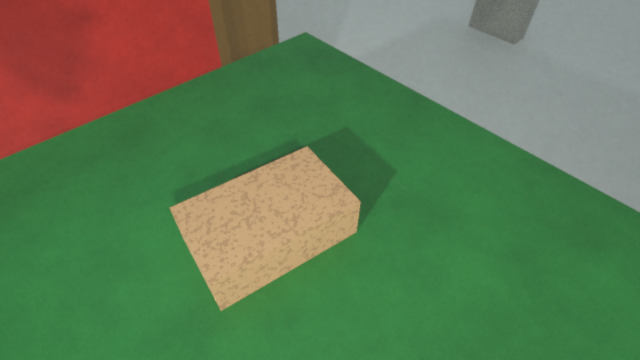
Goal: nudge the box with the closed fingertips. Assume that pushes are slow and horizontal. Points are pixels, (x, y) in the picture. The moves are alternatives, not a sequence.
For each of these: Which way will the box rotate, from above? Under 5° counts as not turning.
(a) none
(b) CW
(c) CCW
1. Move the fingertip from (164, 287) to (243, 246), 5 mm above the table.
a
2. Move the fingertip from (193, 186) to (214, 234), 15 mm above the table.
c
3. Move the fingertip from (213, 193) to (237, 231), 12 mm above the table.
c
